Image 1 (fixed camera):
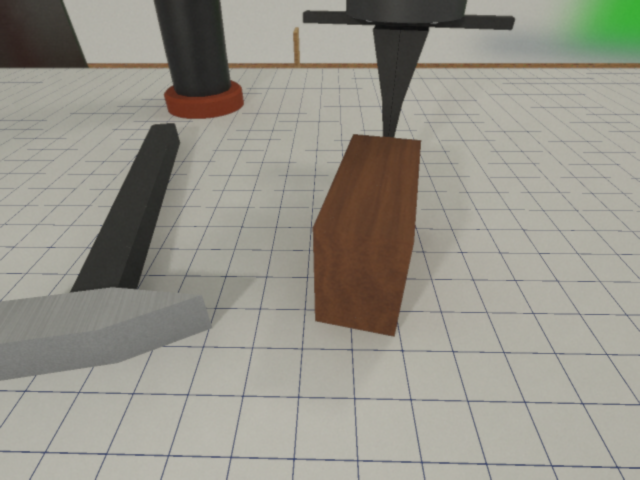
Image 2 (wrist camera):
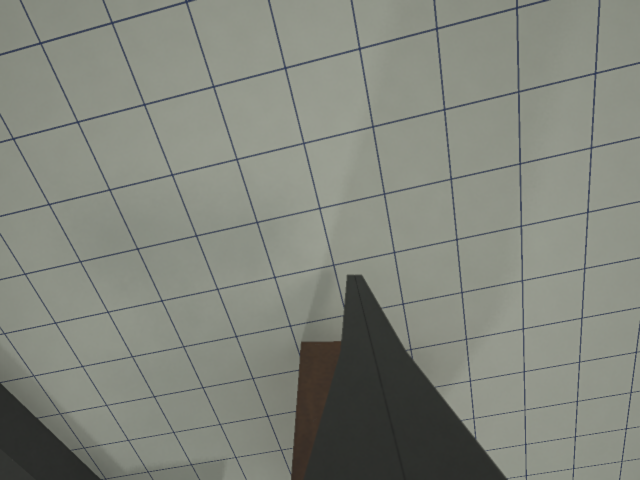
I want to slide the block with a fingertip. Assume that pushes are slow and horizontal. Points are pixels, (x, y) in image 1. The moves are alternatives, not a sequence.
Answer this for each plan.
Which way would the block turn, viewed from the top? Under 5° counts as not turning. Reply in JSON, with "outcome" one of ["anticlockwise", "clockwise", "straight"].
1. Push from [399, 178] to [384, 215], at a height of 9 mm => {"outcome": "straight"}
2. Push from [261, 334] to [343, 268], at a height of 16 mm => {"outcome": "anticlockwise"}
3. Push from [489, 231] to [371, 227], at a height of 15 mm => {"outcome": "anticlockwise"}
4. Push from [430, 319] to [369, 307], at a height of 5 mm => {"outcome": "clockwise"}
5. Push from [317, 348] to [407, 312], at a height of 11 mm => {"outcome": "anticlockwise"}
